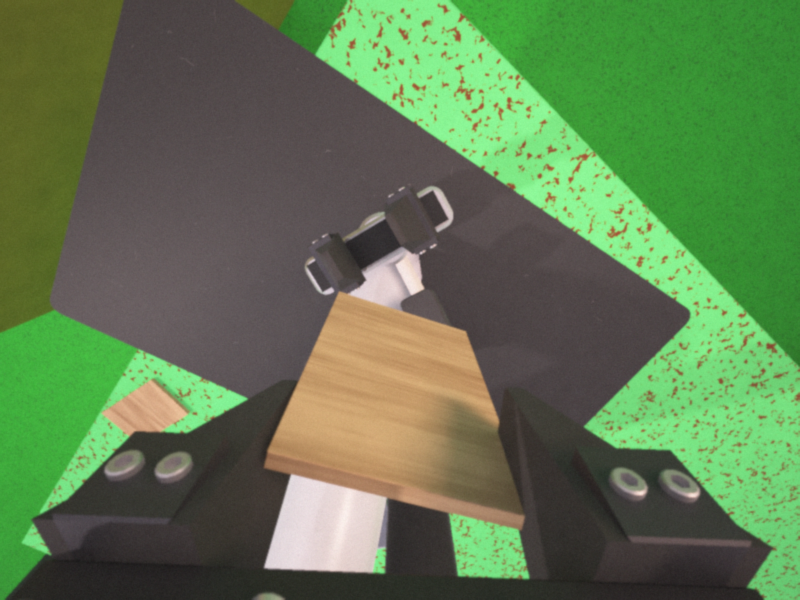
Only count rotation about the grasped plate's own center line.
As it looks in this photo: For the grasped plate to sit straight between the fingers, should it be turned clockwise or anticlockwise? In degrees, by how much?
Anticlockwise, 18 degrees

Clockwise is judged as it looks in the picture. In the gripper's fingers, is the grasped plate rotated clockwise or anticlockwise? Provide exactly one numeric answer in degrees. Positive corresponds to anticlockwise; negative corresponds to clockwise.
-18

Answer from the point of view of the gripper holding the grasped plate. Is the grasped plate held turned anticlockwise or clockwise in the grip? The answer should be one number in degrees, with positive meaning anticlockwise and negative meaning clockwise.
-18

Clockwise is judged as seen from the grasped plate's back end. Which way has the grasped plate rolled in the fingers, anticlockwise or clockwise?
Clockwise
